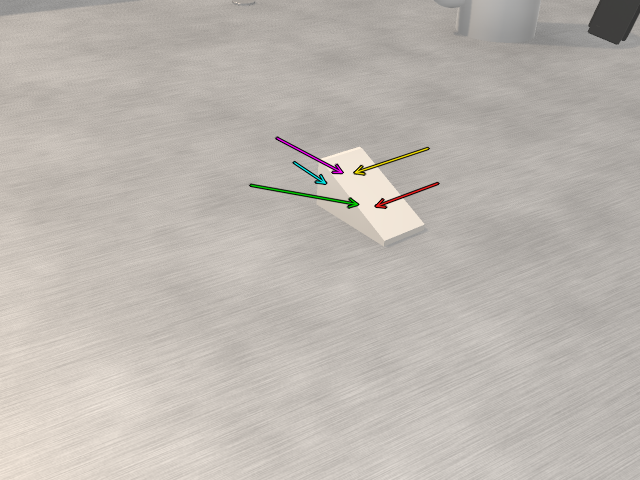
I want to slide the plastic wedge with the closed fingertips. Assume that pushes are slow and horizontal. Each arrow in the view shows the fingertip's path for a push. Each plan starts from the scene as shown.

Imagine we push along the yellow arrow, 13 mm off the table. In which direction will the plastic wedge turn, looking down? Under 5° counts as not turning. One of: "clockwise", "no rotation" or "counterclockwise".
counterclockwise

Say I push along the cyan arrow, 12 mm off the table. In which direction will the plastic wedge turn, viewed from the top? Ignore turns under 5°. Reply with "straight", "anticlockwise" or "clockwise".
anticlockwise

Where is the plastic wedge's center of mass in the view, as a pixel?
(361, 196)

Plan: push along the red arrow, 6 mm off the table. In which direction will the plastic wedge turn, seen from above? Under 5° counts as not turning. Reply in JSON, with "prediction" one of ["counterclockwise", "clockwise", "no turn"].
{"prediction": "clockwise"}
